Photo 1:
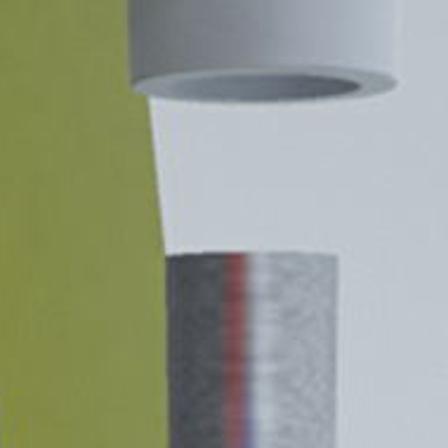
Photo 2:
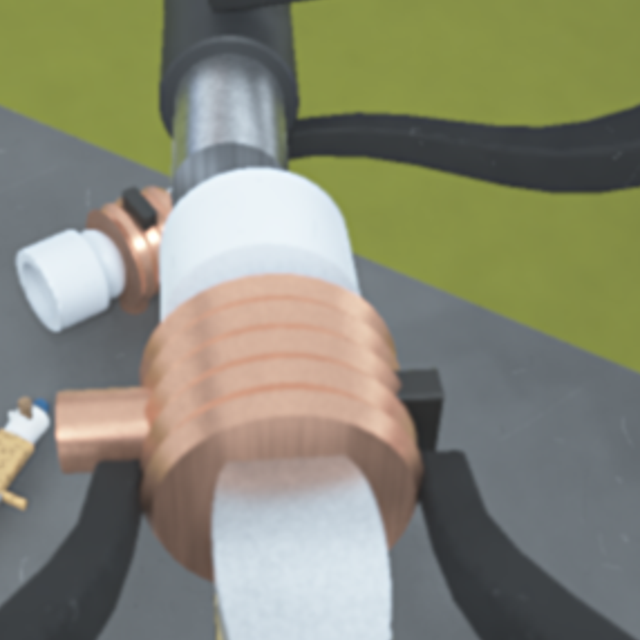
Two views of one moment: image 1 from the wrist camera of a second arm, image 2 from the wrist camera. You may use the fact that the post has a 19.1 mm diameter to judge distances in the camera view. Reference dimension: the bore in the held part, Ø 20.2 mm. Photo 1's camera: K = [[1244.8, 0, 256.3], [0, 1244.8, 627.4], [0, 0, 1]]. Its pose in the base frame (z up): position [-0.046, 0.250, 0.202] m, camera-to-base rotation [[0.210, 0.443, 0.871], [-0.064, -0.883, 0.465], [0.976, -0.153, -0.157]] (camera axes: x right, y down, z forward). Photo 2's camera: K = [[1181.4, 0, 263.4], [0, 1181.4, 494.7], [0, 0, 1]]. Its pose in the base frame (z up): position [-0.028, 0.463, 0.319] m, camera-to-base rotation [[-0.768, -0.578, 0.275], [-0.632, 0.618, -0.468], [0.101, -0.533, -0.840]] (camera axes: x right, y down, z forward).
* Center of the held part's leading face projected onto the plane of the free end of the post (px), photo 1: (264, 254)
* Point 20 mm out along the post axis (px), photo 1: (251, 59)

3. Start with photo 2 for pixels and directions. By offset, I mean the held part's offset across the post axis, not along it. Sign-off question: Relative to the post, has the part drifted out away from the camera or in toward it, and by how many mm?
In toward the camera, 1 mm
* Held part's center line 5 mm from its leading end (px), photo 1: (264, 35)
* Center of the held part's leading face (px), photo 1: (264, 88)
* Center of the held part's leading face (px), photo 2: (253, 250)
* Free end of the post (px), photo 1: (252, 256)

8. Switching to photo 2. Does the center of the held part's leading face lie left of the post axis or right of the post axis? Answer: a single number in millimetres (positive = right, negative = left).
3
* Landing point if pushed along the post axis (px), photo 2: (251, 188)
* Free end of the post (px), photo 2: (230, 196)

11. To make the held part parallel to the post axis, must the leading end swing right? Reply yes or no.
Yes

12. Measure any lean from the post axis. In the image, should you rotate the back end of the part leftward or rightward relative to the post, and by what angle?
Leftward, 2.8°
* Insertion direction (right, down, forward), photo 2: [-0.03, -0.73, 0.68]

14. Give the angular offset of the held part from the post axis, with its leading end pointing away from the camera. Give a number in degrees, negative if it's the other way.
-0.4
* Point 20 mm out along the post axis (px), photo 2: (231, 272)
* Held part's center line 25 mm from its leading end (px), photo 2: (267, 360)

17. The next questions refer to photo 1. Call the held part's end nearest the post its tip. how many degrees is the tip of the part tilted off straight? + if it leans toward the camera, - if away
-2.8°

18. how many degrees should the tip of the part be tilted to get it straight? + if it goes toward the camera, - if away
+2.8°

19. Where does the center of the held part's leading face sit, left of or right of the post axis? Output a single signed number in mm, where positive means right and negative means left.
1

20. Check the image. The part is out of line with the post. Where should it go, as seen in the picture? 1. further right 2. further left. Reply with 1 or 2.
2

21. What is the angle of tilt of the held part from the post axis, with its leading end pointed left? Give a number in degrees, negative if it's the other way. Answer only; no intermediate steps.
-0.4
